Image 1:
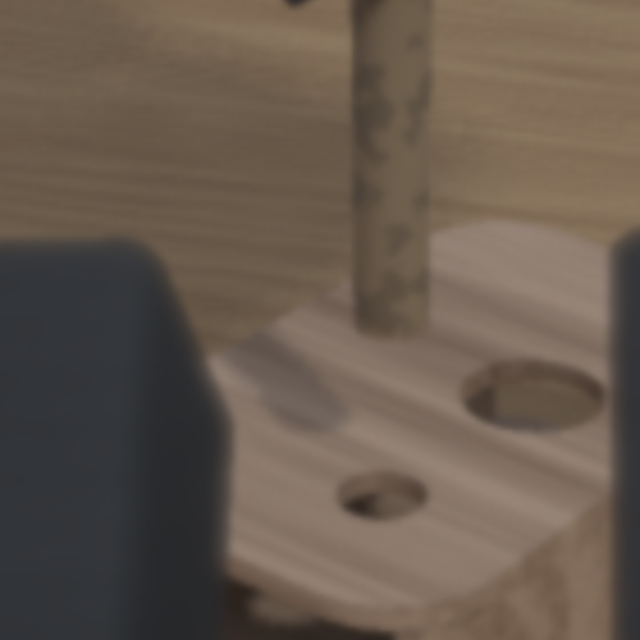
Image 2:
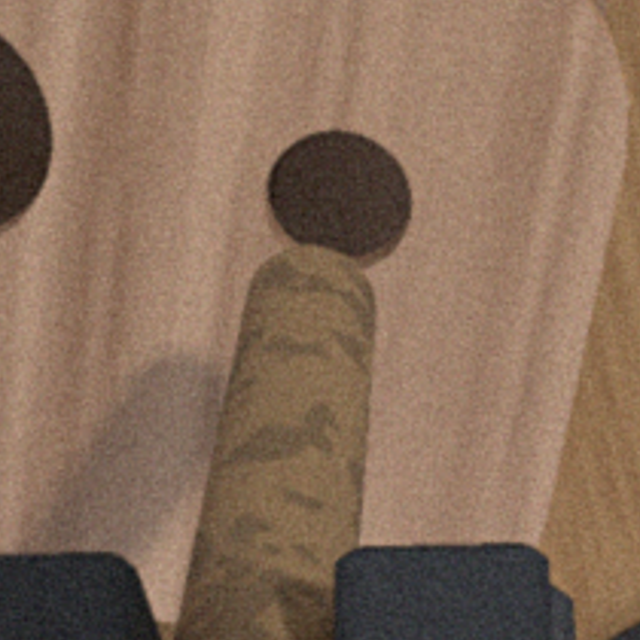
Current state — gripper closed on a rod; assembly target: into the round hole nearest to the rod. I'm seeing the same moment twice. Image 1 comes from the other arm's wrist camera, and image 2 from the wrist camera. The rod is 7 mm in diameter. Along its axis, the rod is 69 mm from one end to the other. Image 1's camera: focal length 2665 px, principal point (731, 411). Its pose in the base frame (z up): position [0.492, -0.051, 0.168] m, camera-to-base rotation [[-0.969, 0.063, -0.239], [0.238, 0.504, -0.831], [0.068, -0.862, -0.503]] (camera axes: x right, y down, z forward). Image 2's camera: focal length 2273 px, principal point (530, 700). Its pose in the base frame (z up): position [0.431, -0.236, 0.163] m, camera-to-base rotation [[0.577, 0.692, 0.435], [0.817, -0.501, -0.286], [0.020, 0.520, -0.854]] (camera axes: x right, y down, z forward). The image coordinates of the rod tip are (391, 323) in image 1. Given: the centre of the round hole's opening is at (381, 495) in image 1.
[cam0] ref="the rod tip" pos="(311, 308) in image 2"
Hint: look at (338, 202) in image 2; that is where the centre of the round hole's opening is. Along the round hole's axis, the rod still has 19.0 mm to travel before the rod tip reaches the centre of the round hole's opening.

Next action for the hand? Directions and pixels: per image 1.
Shift the rod 0.8 mm left. Then slide it straight in.
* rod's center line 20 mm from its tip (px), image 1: (391, 128)
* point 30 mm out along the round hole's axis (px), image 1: (382, 217)
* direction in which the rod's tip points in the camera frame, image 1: [-0.07, 0.86, 0.51]
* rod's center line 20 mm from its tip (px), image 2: (288, 470)
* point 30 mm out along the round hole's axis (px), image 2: (306, 404)
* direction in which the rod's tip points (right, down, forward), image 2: [-0.03, -0.52, 0.85]
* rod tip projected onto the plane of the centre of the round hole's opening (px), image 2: (330, 191)
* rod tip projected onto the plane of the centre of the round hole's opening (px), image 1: (390, 495)

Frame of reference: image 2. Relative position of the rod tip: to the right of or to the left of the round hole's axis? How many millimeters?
left, 0.5 mm

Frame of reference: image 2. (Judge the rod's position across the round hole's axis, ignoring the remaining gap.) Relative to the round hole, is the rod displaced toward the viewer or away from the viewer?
Toward the viewer

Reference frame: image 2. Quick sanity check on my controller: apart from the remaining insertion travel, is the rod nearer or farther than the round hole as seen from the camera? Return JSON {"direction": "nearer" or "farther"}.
{"direction": "nearer"}
